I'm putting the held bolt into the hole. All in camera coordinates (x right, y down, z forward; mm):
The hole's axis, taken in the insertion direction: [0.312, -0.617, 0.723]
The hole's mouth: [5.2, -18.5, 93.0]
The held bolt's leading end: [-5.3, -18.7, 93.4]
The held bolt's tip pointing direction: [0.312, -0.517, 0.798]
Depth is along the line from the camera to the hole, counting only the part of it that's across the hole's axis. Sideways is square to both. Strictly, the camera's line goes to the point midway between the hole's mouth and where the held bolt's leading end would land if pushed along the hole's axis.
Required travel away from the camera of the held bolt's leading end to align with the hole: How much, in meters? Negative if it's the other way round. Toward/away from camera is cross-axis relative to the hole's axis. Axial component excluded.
-0.005
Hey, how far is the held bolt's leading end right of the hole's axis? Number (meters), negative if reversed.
-0.009
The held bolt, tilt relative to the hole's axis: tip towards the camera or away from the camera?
Away
